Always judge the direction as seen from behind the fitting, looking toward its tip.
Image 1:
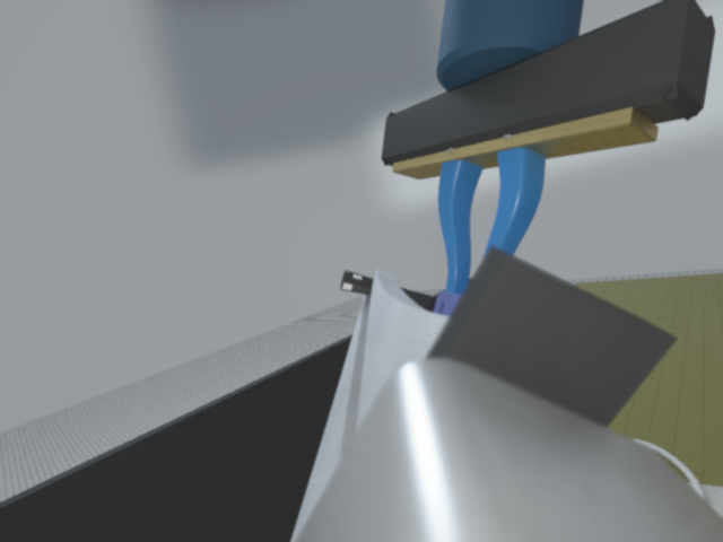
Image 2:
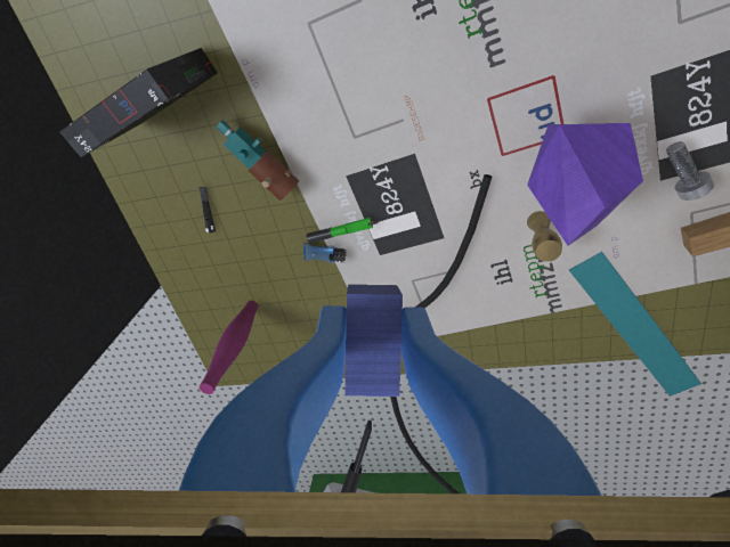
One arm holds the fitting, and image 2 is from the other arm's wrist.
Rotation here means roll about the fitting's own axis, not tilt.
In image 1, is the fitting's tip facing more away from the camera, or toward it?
Away
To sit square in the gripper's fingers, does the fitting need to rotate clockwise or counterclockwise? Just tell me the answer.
Clockwise
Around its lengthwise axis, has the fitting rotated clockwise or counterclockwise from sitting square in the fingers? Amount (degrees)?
Counterclockwise, 21°
